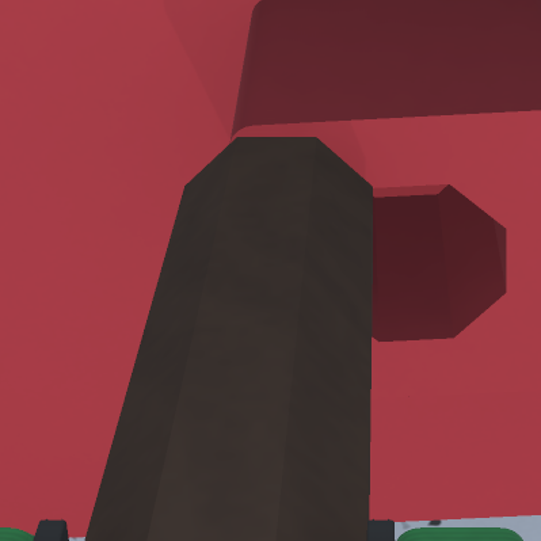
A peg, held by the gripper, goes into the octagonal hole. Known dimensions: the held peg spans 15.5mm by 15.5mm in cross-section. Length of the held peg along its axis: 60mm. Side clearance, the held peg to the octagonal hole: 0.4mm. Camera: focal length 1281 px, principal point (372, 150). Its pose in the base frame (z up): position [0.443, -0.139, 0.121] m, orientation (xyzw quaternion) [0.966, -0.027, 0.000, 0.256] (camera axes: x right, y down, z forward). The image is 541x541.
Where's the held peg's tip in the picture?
(280, 219)
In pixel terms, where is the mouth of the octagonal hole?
(413, 265)
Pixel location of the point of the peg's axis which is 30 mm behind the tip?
(246, 463)
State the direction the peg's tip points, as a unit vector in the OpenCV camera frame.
[0.01, -0.46, 0.89]
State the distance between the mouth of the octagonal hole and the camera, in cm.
11.2 cm
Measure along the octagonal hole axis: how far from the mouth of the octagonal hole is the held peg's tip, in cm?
0.2 cm
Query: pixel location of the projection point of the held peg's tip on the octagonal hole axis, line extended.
(413, 276)
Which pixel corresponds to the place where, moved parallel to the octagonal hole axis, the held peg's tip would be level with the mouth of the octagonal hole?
(281, 209)
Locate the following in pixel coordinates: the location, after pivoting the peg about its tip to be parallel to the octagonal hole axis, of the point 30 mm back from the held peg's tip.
(256, 477)
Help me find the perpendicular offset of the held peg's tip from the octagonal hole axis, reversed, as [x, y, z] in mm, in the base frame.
[10.9, -6.5, 0.0]
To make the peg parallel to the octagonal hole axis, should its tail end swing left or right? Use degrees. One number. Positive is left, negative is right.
-1.2
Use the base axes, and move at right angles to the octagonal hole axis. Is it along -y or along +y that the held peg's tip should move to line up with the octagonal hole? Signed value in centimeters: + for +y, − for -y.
-0.6
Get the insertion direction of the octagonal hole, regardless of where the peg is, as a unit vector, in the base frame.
[0.00, 0.00, -1.00]
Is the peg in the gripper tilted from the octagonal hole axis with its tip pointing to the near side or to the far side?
Far side
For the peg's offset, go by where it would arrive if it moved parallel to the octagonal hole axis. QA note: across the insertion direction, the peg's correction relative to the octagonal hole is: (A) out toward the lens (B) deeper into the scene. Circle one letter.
B
